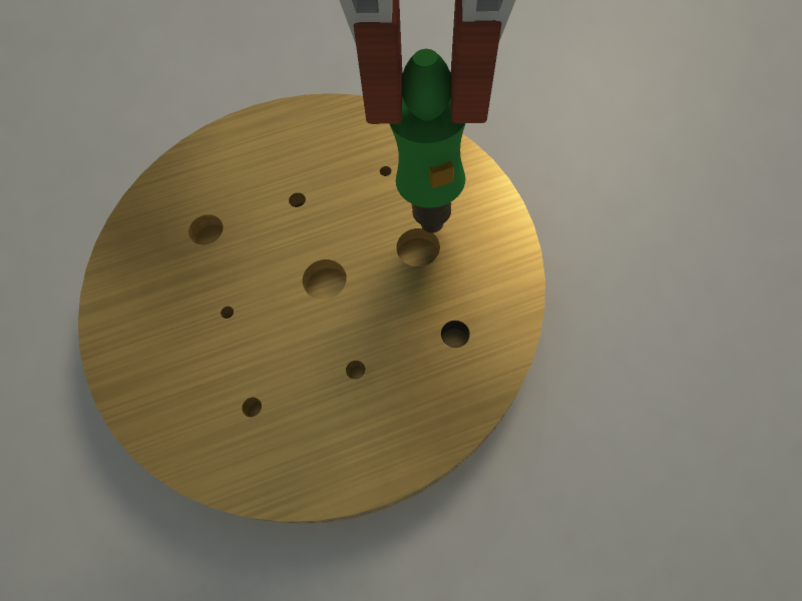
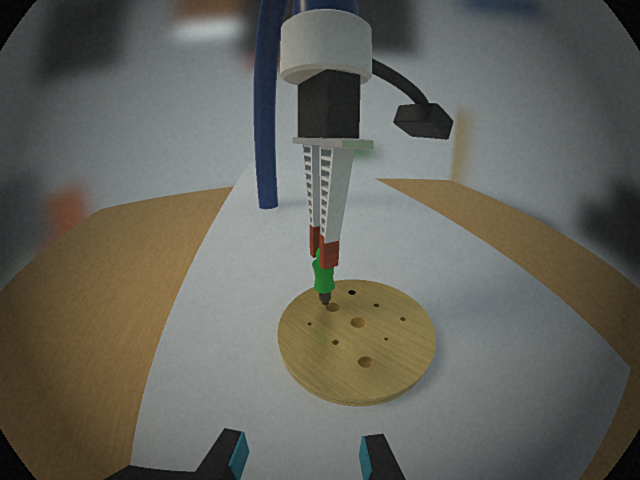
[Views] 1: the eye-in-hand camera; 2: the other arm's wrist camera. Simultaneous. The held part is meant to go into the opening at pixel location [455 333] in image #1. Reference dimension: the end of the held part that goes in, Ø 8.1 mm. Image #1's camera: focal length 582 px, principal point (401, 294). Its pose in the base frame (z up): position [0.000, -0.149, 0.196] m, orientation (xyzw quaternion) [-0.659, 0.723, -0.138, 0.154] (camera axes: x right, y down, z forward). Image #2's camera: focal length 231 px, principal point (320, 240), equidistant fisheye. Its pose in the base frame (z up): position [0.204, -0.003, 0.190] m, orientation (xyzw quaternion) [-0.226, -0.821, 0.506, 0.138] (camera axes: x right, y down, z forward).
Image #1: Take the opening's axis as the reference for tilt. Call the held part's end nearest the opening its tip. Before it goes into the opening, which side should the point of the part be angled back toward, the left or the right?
It should be angled back toward the left.
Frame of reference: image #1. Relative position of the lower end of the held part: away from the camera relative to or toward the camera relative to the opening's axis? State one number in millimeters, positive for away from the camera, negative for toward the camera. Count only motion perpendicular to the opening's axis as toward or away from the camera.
+38.1
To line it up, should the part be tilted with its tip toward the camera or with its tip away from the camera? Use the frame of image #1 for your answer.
Tilt it 4° with its tip away from the camera.
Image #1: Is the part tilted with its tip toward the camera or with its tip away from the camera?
It's tilted 4° with its tip toward the camera.
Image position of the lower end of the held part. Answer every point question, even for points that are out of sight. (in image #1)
(432, 224)
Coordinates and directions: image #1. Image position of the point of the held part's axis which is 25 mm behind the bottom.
(430, 178)
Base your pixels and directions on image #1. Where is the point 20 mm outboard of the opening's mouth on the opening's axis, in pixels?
(458, 310)
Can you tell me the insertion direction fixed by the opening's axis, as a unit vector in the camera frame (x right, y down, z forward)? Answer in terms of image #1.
[0.04, 0.40, 0.91]
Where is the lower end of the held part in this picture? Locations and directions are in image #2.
(325, 302)
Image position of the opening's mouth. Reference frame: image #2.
(352, 292)
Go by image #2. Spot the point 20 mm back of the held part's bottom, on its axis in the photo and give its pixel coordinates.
(324, 289)
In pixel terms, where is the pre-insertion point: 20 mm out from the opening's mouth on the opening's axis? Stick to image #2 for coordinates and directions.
(353, 278)
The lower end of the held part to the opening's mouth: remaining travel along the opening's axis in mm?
4.8 mm
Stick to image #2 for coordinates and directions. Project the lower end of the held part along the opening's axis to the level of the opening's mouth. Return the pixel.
(325, 306)
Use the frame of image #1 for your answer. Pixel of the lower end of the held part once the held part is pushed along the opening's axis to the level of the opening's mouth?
(432, 231)
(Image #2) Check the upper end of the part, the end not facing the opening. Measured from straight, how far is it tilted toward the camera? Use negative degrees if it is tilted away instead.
4°
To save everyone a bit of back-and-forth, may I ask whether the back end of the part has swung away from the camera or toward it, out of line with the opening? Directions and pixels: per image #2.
Toward
